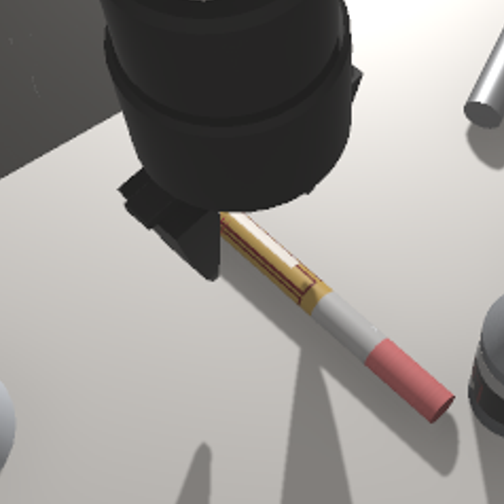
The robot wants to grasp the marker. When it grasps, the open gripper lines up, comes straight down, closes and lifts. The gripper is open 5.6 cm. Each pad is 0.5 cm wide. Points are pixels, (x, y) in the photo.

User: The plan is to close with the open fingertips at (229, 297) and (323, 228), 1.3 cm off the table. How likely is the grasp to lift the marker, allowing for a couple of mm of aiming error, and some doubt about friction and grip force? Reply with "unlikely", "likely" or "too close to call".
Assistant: too close to call
